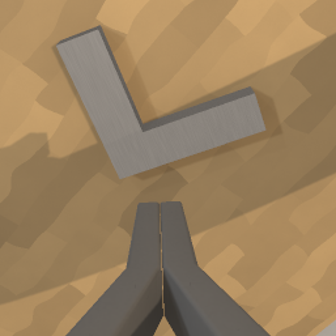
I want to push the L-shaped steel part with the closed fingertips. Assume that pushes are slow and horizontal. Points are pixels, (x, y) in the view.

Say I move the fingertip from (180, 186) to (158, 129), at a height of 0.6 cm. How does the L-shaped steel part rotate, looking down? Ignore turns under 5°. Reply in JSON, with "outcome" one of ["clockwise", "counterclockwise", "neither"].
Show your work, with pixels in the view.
In the view, it goes mostly up.
The center of mass is at (151, 115).
The push's line passes through the center of mass.
Pushing up, through the center of mass, slides it with almost no turn.
Answer: {"outcome": "neither"}
